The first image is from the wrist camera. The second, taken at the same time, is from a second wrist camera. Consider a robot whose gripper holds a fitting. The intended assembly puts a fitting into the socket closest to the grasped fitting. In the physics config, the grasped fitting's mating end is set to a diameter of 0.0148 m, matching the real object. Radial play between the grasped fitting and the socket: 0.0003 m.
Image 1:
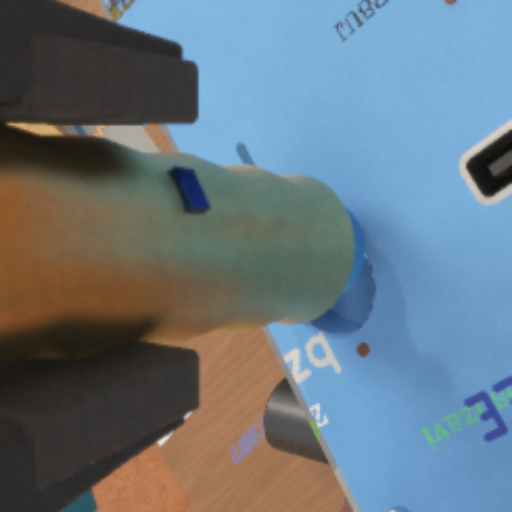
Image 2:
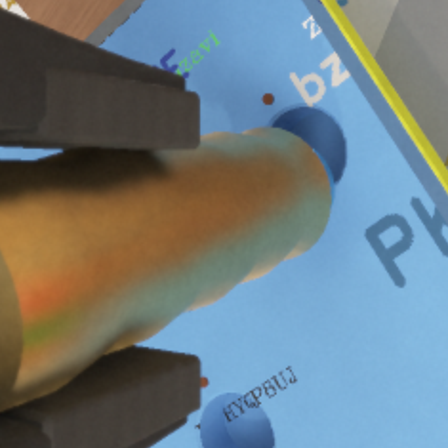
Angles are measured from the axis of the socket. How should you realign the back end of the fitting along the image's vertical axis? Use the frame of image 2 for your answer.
Tilt it up
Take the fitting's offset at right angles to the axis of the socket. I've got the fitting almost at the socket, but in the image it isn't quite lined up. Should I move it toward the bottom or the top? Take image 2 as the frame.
top
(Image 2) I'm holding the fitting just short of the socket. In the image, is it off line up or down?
down
